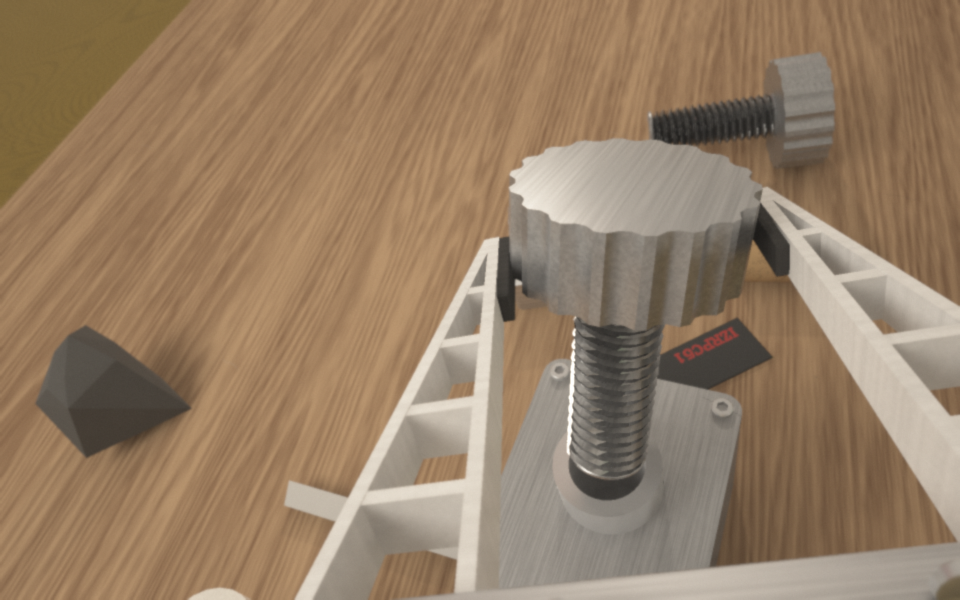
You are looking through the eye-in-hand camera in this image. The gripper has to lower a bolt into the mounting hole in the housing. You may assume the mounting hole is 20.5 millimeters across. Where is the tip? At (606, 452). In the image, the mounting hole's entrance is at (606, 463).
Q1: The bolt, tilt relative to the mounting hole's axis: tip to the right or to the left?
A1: Left

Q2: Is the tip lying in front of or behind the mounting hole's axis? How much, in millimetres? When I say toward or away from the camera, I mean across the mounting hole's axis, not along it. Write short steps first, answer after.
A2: Tip at (606, 452), mounting hole at (606, 463)
Gap along the axis ≈ 11.9 mm
Pushed straight in, it lands at (610, 472)
Its miss has a component of 9.2 px toward the viewer
Scale that way ≈ 3.52 px/mm
Offset = 9.2 / 3.52 = 2.6 mm
Final answer: In front, 2.6 mm

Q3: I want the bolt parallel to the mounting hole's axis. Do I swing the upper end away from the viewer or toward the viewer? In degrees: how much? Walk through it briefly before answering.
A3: If it were straight, the bolt would be seen about 26° from end-on
It's seen about 45° from end-on
Its upper end leans 45 - 26 = 19° away from the viewer, so its tip points toward the viewer
Final answer: Toward, 19 degrees

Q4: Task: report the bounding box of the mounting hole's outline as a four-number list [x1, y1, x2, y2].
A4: [568, 429, 645, 500]

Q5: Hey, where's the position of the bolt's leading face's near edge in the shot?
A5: (614, 479)

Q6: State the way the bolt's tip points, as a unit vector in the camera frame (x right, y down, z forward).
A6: [0.03, 0.84, 0.54]

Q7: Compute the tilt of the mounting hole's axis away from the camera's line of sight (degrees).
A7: 25 degrees

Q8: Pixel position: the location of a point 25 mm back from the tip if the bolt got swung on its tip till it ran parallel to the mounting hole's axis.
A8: (596, 402)
